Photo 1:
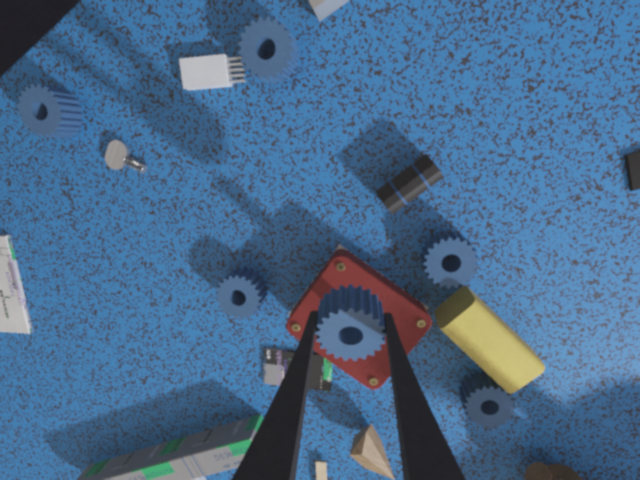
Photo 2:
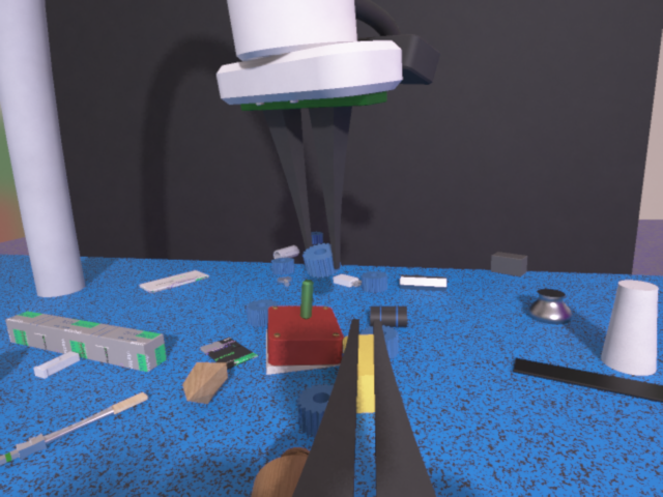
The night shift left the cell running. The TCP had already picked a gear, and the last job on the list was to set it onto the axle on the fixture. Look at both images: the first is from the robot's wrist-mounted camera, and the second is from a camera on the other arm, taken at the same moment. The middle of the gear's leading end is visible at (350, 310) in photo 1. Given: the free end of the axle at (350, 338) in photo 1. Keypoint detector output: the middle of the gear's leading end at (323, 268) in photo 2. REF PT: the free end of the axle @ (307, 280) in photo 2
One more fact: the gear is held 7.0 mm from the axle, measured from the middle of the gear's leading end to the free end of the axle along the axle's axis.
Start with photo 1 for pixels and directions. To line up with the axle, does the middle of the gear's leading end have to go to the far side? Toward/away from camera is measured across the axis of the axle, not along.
yes

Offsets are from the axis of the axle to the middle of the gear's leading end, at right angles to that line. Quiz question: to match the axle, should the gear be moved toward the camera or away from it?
Away from it

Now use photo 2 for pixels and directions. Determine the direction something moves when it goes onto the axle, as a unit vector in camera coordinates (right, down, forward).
[-0.07, 0.98, 0.20]

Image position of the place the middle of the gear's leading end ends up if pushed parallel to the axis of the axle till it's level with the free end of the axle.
(323, 277)

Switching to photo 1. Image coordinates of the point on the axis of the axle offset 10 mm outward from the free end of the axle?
(350, 349)

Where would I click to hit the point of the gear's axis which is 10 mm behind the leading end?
(350, 327)

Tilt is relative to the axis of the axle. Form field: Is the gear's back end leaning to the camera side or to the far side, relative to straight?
The back end leans 20° to the far side.

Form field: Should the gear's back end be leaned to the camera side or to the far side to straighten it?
The back end should be leaned 20° to the camera side.

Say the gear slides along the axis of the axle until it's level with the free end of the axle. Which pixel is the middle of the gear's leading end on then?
(350, 304)

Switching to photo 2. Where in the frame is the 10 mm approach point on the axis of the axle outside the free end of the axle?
(308, 267)
